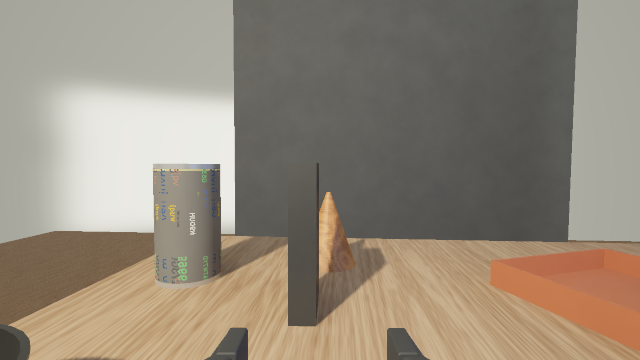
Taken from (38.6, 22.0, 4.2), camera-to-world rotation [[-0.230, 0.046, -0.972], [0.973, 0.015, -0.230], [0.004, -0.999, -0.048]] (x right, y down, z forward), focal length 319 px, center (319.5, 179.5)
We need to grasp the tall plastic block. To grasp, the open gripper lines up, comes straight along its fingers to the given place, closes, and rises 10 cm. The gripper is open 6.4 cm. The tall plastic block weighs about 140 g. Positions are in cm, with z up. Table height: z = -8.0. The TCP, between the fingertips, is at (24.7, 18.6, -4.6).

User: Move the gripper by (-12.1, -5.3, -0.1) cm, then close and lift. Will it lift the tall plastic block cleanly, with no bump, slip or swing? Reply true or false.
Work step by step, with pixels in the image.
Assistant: Open fingertips: (254, 266) and (328, 267)
Their height above the table: 3.3 cm
Way in: clear.
The fingers overlap it by 3.9 cm from their tips.
Width at the pads: 2.0 cm
Once gripped, the pads press on it head-on.
Weight: about 140 g
Center of mass: (305, 236)
The pads can hold that.
Answer: true

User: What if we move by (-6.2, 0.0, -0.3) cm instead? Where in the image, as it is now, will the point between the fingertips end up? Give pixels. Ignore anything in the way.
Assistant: (340, 303)

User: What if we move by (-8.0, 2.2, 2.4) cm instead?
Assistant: (376, 256)

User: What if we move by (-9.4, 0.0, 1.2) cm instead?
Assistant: (347, 266)

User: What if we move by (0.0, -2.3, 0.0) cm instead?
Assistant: (269, 347)

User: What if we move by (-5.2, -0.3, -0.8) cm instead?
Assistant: (332, 318)

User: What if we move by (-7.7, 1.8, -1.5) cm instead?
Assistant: (369, 315)
